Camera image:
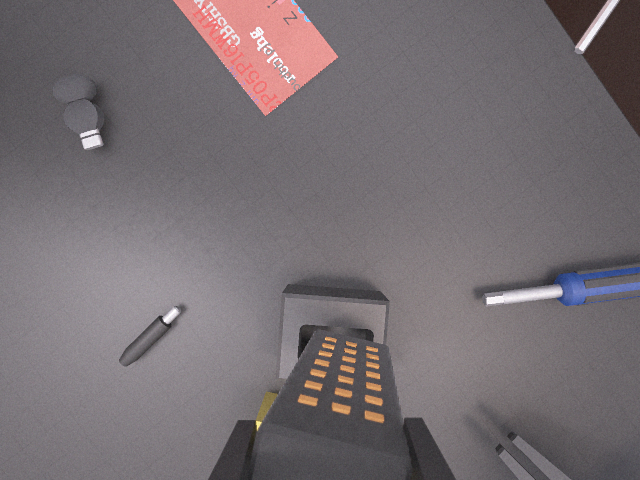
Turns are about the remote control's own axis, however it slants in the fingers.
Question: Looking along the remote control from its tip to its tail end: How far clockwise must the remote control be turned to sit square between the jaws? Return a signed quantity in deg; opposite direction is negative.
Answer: 12.9
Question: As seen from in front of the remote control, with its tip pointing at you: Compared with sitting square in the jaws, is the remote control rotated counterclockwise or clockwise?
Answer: Counterclockwise
